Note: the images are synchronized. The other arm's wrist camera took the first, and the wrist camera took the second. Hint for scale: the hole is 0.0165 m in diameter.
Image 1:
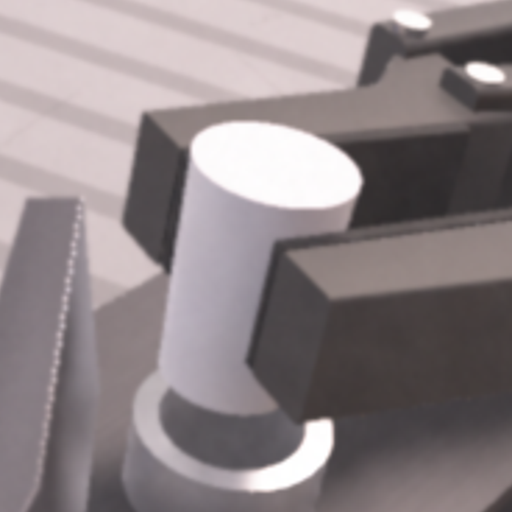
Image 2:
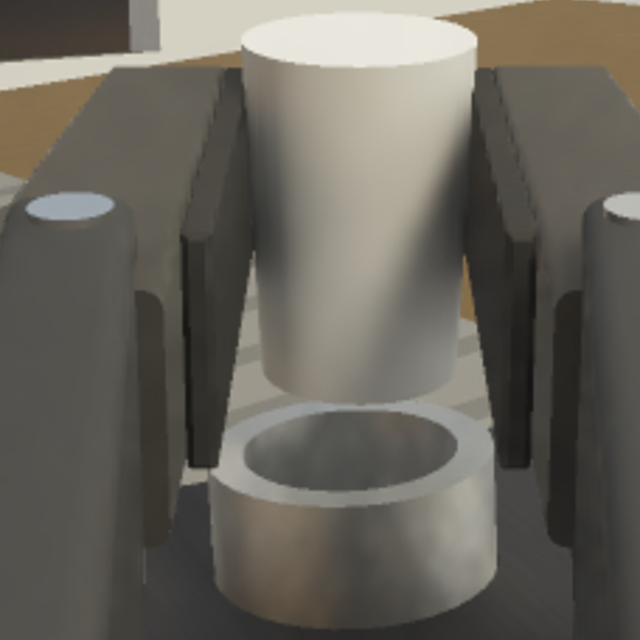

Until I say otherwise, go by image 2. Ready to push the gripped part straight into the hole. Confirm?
Not yet. Swing the gripped part's tail end 3° to the left and 4° away from the viewer, pivoting on its tip. Shift the gripped part 1 mm to the left and 1 mm toward the viewer. Then guide it straight in.
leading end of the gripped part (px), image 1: [227, 372]
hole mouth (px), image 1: [233, 419]
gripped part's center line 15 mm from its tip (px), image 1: [255, 252]
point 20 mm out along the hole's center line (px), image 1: [262, 271]
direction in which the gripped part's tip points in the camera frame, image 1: [-0.20, 0.85, 0.48]
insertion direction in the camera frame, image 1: [-0.16, 0.82, 0.55]
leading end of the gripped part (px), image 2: [359, 364]
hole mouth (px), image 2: [350, 448]
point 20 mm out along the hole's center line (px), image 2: [337, 193]
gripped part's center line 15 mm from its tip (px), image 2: [359, 176]
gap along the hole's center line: 6 mm
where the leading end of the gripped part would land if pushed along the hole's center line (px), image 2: [362, 441]
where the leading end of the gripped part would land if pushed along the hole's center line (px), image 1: [218, 416]
